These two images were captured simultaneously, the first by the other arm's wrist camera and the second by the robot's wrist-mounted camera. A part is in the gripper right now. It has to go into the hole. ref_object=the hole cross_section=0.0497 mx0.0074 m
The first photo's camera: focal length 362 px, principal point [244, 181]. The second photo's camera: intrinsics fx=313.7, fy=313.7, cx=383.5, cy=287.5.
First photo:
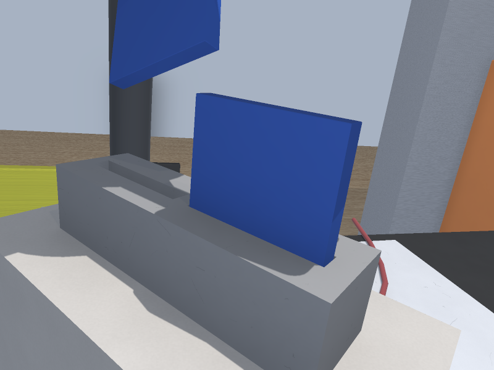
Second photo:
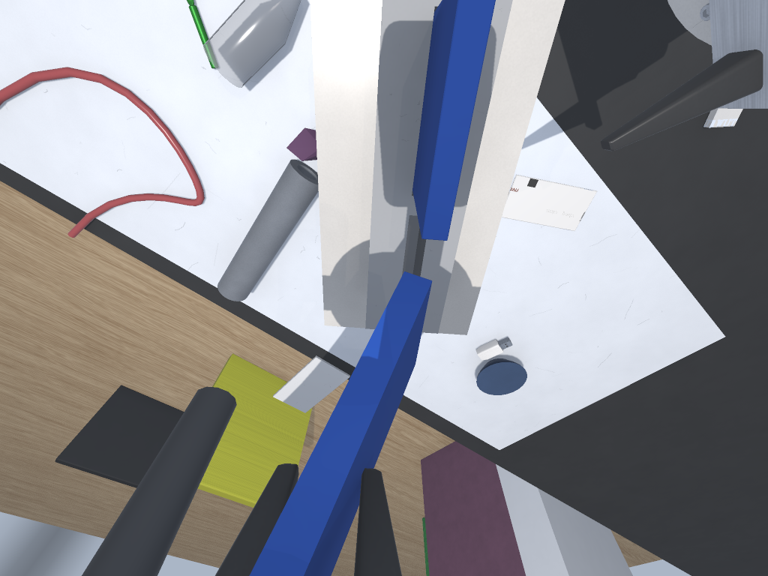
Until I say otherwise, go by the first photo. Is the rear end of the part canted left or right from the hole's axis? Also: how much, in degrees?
3° right
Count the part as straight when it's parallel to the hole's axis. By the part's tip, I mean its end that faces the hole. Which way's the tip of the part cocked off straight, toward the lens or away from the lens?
Toward
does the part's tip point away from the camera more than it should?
no
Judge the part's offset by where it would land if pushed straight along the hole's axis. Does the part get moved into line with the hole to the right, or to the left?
left
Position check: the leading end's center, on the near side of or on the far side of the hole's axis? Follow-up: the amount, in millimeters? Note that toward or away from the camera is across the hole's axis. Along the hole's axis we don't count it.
4.0 mm to the near side
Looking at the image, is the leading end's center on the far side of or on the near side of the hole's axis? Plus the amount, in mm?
4.0 mm to the near side
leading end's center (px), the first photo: [158, 68]
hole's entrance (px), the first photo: [136, 177]
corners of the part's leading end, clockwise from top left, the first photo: [108, 83], [205, 40], [219, 50], [123, 89]
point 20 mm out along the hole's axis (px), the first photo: [137, 126]
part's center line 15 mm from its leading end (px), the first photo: [161, 29]
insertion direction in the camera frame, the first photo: [-0.10, 0.94, 0.32]
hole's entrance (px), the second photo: [411, 274]
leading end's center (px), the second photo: [411, 327]
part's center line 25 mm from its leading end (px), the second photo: [374, 412]
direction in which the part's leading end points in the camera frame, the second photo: [0.40, -0.75, 0.52]
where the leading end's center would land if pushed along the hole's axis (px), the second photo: [405, 257]
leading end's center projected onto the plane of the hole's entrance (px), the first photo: [155, 181]
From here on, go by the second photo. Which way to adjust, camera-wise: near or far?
Far.
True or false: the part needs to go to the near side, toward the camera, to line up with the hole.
False
